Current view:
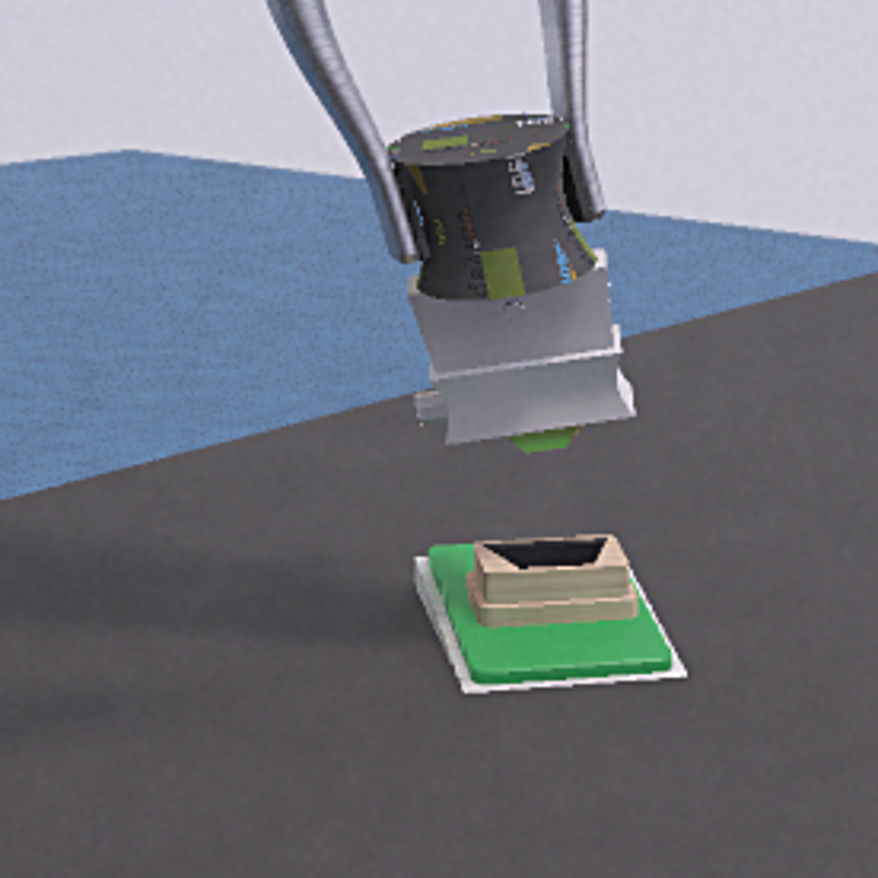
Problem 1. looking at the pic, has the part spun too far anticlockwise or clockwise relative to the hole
clockwise
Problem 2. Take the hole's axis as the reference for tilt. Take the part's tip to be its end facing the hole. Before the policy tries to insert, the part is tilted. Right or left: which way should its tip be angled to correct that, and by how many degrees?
Left, 10 degrees
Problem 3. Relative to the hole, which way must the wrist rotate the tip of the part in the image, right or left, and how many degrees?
Left, 10 degrees
